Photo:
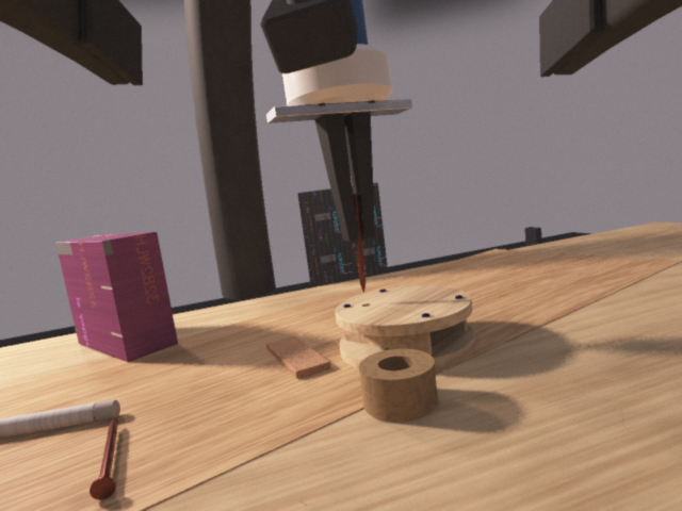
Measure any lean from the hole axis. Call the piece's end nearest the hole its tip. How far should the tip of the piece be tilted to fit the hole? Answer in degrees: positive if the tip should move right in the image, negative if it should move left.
+2°
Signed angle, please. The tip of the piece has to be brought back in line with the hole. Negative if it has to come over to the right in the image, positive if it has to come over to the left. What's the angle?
-2°
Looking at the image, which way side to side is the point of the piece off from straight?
Left
